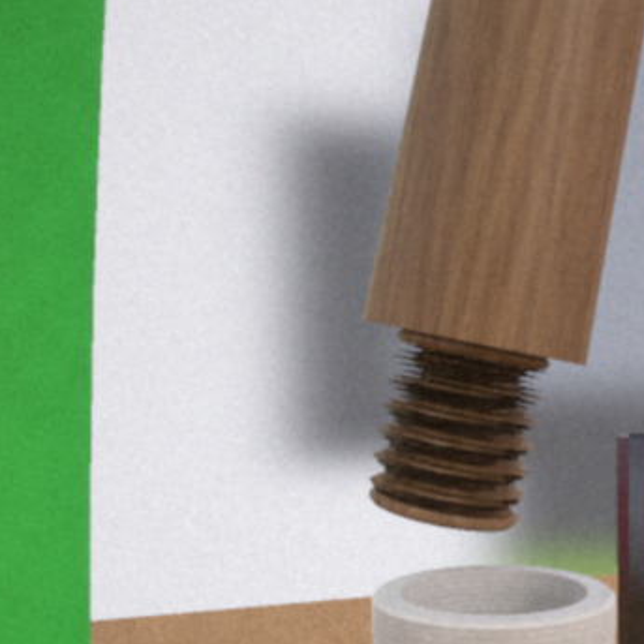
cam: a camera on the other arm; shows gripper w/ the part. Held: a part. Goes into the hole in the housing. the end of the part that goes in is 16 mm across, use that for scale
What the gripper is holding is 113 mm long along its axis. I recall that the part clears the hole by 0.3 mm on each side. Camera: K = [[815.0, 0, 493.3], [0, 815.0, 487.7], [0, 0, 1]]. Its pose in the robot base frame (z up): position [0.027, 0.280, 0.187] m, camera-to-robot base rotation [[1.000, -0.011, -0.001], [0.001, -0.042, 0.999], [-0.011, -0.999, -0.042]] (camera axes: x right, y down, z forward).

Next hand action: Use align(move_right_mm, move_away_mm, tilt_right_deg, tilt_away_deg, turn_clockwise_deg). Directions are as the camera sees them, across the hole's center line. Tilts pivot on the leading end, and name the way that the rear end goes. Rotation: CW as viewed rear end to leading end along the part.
align(4.9, -13.2, -11, 3, 0)

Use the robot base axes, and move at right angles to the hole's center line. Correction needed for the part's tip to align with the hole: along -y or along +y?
-y

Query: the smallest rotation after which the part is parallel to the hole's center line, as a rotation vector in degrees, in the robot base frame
[-3, -11, -1]

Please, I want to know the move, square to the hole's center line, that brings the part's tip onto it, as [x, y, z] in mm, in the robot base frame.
[5.3, -13.0, -1.1]

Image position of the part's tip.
[442, 511]

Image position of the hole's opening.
[493, 589]

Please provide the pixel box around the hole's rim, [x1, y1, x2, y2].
[399, 569, 588, 614]

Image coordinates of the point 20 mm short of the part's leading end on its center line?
[480, 316]

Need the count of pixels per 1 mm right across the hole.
11.4

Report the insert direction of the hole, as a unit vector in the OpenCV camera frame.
[0.00, 0.99, 0.12]

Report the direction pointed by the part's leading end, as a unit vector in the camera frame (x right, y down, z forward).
[-0.20, 0.97, 0.16]

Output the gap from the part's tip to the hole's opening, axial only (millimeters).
5

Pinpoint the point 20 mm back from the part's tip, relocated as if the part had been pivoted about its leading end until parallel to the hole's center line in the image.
[440, 313]

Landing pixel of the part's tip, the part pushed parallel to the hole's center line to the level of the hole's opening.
[442, 559]
